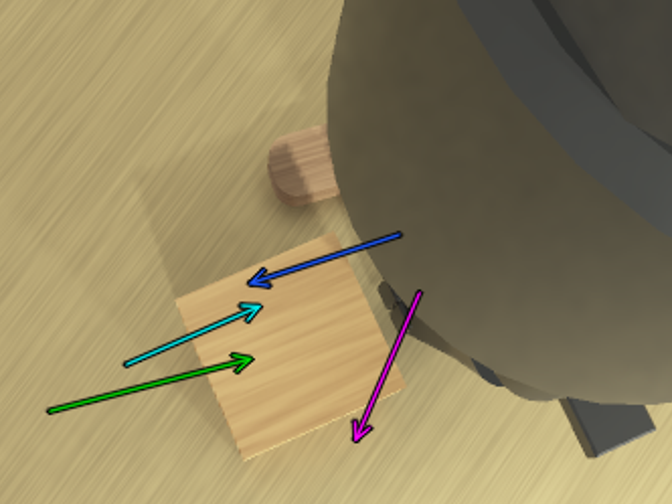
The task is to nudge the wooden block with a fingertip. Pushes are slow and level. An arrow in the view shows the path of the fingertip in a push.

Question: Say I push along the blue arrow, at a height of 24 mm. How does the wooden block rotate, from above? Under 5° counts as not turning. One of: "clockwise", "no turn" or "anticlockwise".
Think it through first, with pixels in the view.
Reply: The push goes from (399, 234) to (251, 282).
In the view, it goes mostly left.
The center of mass is at (285, 353).
The push's line passes above the center of mass.
Pushing left, above the center of mass, turns it counterclockwise.
Answer: anticlockwise
